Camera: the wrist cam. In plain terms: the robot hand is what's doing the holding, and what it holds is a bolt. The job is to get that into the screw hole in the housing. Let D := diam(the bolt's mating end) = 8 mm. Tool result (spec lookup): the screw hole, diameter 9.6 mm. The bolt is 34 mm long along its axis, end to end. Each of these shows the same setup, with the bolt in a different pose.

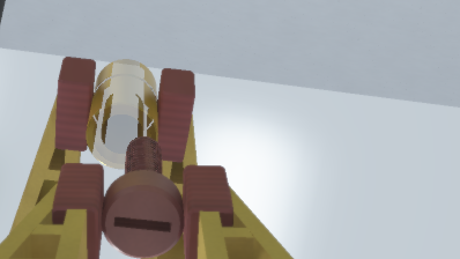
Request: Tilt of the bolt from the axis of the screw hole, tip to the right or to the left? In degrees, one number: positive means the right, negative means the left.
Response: 0.0

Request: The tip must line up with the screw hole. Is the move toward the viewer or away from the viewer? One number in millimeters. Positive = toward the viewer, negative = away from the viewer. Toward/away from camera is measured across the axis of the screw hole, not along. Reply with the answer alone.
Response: 2.3

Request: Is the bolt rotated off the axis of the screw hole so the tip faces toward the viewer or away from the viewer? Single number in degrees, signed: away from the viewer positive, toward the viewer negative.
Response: 0.0
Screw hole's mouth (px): (121,137)
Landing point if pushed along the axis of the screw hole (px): (143,147)
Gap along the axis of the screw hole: 2.5 mm

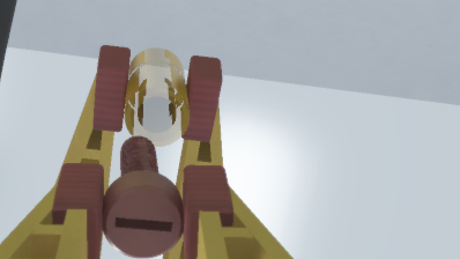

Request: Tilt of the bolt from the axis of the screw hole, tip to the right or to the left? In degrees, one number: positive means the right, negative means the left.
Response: -2.5

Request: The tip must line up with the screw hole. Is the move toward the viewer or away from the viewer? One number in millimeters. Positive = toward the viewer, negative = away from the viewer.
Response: 0.2

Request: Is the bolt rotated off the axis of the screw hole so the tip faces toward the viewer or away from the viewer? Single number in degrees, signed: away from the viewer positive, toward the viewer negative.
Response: -0.3
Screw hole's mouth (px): (157,117)
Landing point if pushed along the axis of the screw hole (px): (139,117)
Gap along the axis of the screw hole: 21.2 mm

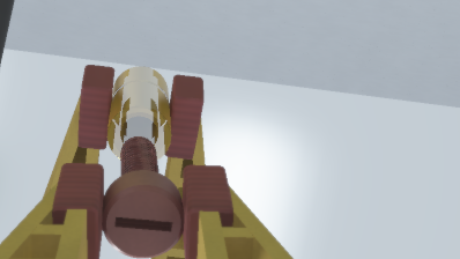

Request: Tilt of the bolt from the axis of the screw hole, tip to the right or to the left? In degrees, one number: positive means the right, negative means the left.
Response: -2.3

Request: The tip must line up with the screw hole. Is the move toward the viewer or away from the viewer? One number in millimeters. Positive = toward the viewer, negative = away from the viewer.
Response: -5.5

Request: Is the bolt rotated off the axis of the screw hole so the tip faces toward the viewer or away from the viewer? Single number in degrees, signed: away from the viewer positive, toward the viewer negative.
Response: 0.0
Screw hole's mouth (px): (139,136)
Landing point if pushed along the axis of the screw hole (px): (139,115)
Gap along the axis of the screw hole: 23.2 mm

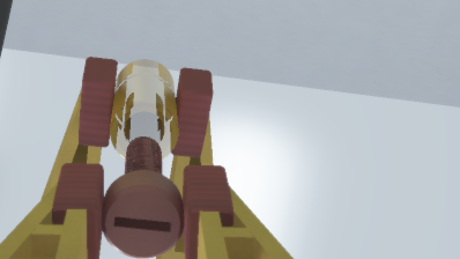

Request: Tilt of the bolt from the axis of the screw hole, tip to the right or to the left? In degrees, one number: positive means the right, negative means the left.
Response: 0.0

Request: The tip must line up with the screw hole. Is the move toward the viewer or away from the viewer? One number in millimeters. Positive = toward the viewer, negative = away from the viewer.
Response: 0.0

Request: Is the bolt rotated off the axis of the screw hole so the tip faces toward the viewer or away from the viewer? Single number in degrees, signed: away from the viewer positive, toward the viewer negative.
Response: 0.0
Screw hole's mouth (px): (144,133)
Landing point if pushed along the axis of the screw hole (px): (144,133)
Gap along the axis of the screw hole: 11.4 mm

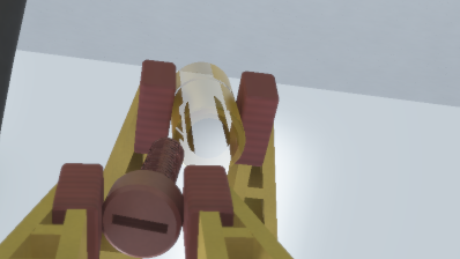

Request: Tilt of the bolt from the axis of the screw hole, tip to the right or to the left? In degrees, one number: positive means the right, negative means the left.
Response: 9.6

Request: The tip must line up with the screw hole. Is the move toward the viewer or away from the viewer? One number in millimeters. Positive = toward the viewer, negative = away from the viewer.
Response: 1.3

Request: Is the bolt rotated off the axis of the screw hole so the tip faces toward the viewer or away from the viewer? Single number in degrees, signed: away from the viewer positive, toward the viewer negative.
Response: 1.4
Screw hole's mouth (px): (209,141)
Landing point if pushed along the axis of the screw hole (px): (167,151)
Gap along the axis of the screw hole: 0.8 mm

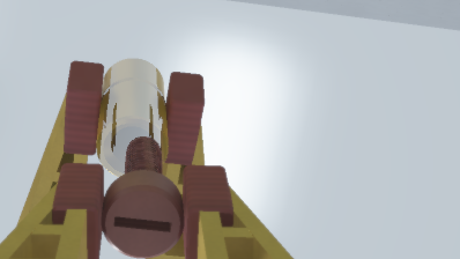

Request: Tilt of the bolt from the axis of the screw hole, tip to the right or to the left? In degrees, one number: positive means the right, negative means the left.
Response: 0.7

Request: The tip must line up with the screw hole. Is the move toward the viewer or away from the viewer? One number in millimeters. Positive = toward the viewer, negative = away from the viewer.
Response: 0.0

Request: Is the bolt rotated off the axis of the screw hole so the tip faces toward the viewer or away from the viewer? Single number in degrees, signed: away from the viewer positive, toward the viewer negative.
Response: 5.6
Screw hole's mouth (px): (132,149)
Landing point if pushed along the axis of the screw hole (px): (143,149)
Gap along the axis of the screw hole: 1.4 mm

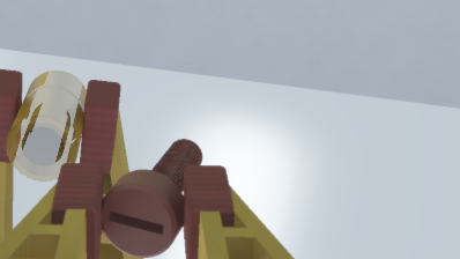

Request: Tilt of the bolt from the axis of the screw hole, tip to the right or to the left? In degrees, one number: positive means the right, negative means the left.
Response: 17.9

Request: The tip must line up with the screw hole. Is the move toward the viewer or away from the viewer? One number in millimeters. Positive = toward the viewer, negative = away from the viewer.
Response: -3.8
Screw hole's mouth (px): (41,149)
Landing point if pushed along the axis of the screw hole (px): (185,149)
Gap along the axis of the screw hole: 3.4 mm

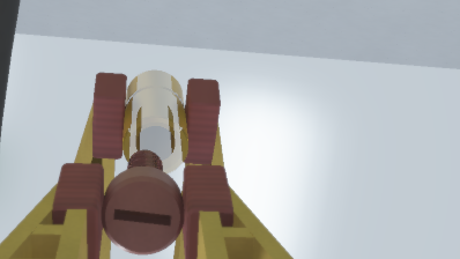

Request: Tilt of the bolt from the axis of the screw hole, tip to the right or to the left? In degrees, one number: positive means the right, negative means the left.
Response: 0.5

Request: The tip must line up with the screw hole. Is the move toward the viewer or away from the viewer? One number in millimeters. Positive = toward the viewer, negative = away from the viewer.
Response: -2.7

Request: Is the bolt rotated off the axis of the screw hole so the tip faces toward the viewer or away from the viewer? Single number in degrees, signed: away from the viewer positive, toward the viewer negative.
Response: 9.5
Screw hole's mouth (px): (155,146)
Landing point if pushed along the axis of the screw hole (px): (145,136)
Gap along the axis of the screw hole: 16.7 mm
